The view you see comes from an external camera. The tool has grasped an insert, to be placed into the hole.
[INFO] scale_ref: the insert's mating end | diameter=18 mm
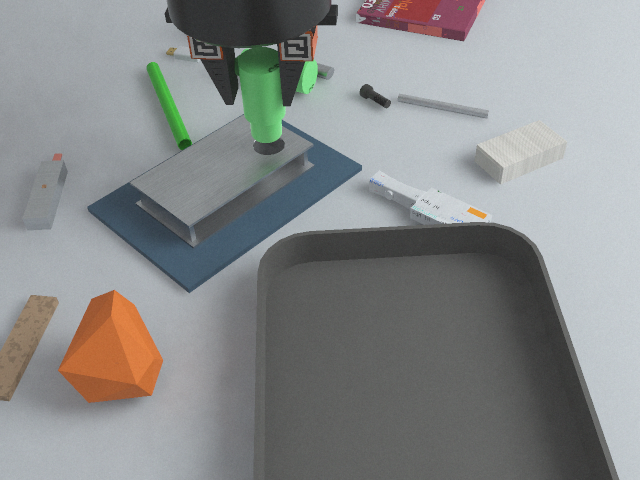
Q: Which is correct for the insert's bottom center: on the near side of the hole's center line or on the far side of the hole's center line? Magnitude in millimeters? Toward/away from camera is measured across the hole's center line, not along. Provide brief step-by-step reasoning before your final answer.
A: Bottom at (266, 132), hole at (268, 144)
Gap along the axis ≈ 10.8 mm
Pushed straight in, it lands at (268, 147)
Its miss has a component of 2.9 px to the near side
Scale that way ≈ 1.04 px/mm
Offset = 2.9 / 1.04 = 2.8 mm
=> Near side, 2.8 mm
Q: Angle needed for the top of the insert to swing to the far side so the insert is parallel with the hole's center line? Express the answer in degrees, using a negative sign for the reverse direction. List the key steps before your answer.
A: If it were straight, the insert would be seen about 53° from end-on
It's seen about 48° from end-on
Its top leans 53 - 48 = 5° to the near side, so its bottom points to the far side
=> 5
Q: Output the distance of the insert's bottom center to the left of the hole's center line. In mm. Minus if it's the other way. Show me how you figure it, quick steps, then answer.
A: Bottom at (266, 132), hole at (268, 144)
Gap along the axis ≈ 10.8 mm
Pushed straight in, it lands at (268, 147)
Its miss has a component of 0.9 px left
Scale that way ≈ 1.69 px/mm
Offset = 0.9 / 1.69 = 0.5 mm
=> 0.5
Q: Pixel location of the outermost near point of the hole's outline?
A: (269, 154)
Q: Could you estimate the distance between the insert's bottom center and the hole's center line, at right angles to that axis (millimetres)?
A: 2.8 mm
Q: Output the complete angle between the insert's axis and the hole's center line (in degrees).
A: 6 deg
